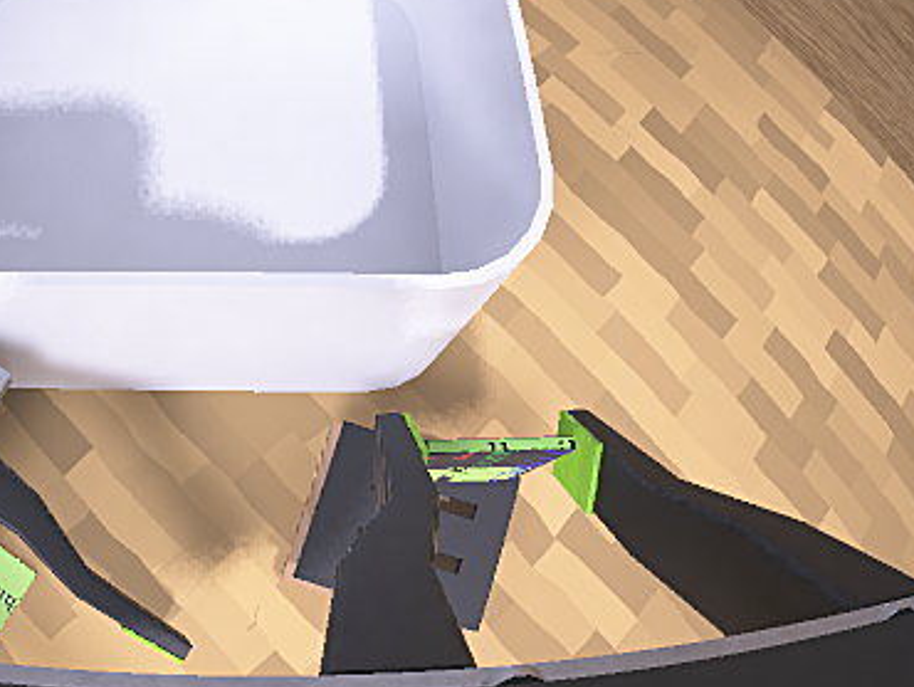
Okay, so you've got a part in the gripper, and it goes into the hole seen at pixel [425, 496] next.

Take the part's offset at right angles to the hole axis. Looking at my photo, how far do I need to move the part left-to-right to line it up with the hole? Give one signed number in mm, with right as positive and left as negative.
+5.6 mm
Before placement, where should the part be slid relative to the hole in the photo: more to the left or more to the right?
It should be slid more to the right.
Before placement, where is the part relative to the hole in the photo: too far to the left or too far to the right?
It's too far to the left.
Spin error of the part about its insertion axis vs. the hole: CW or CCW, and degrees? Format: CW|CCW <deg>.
CCW 19
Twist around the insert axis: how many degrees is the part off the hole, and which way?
19°, counterclockwise
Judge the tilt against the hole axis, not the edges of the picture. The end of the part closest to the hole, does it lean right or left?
It leans right.
